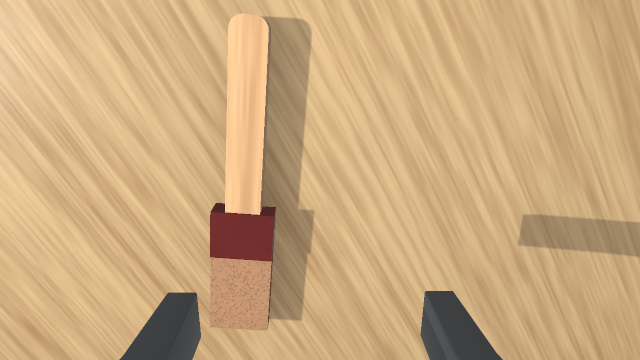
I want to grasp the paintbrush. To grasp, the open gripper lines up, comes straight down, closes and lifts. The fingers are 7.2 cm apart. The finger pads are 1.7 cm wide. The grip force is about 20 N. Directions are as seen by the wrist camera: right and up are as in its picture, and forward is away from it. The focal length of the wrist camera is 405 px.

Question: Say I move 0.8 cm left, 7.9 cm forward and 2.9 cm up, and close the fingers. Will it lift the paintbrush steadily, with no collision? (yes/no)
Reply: no

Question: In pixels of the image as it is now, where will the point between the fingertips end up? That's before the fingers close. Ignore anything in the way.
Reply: (300, 207)
